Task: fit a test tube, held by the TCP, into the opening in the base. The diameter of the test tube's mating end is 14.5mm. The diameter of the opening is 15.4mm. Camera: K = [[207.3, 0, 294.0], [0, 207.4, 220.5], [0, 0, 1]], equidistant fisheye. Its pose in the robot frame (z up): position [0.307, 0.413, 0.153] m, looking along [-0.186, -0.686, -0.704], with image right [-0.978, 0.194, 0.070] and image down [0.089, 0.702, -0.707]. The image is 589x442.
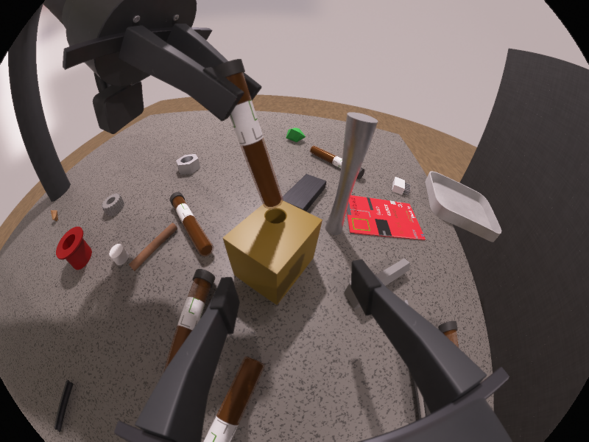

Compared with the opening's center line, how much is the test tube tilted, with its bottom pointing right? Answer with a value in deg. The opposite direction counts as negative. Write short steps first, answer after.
Bottom at (273, 203)
50 mm back along its center line: (249, 135)
If it were straight, that would be at (274, 134)
The difference has a component of 25.3 px left
At about 1.75 px/mm, that's 25.3 / 1.75 = 14.5 mm
Its upper end leans asin(14.5 / 50) = 17° that way, so its bottom points right
So: +17
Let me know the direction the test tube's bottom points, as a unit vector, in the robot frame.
[-0.28, 0.13, -0.95]
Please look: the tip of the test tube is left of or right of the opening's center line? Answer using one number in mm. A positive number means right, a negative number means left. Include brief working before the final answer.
Bottom at (273, 203), opening at (275, 215)
Gap along the axis ≈ 11.1 mm
Pushed straight in, it lands at (273, 214)
Its miss has a component of 2.1 px left
Scale that way ≈ 1.37 px/mm
Offset = 2.1 / 1.37 = 1.5 mm
So: -1.5
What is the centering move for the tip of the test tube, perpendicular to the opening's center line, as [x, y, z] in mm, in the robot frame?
[-1.4, 1.0, 0.0]
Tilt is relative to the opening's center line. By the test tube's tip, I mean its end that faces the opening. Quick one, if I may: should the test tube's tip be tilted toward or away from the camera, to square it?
Away
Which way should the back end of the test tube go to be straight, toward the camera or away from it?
Toward the camera, by 6°.
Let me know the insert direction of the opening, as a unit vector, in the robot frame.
[0.00, 0.00, -1.00]
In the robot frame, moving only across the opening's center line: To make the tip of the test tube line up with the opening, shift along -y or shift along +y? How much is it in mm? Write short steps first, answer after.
Move right ≈ 1.5 mm, along [-0.99, 0.13, 0.00]
Move farther from the camera ≈ -0.8 mm, along [-0.13, -0.99, 0.00]
y: 1.5 × 0.13 + -0.8 × -0.99 = 1.0 mm
So: 1.0 mm +y
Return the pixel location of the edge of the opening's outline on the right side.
(286, 215)
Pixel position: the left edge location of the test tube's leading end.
(264, 205)
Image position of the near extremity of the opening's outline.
(275, 222)
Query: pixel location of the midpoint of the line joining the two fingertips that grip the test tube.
(242, 102)
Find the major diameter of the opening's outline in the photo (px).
21
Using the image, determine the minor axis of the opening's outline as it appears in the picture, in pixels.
14
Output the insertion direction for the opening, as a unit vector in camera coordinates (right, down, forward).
[-0.07, 0.71, 0.70]
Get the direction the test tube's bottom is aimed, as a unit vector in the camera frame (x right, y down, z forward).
[0.23, 0.74, 0.63]
